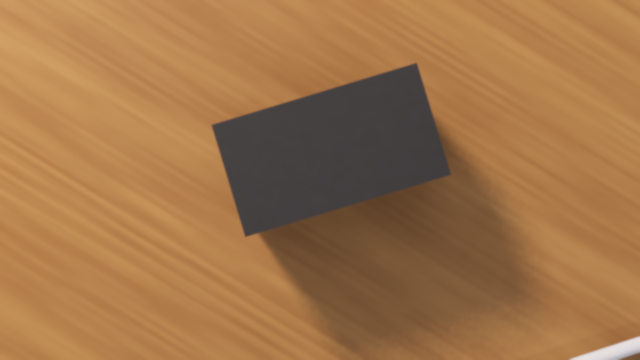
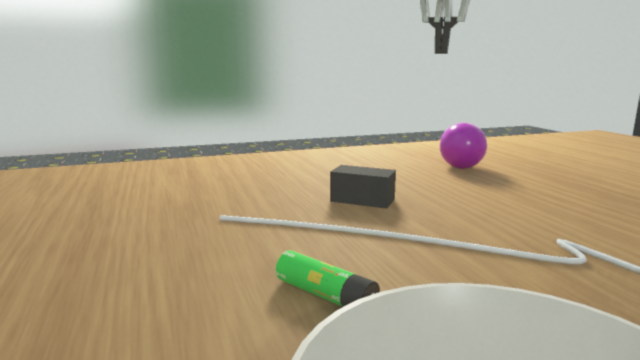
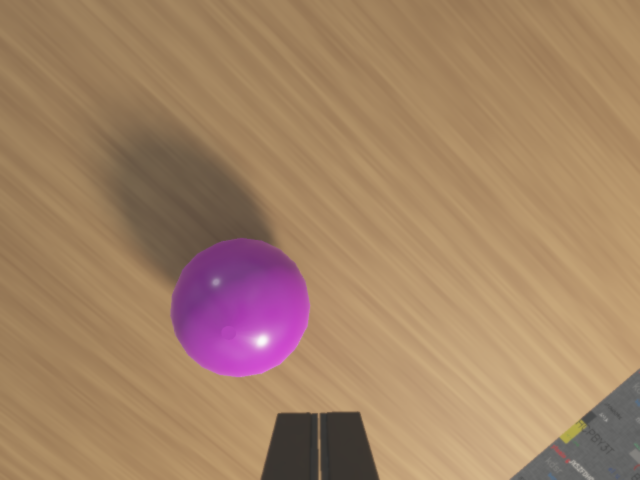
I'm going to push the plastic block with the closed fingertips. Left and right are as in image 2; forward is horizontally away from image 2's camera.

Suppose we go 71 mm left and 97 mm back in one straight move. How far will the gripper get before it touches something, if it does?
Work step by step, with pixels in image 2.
Path of the gripper's tip: (441, 53) to (398, 53)
Height above the table: 150 mm to 150 mm
Nothing is in the way.
Answer: All the way
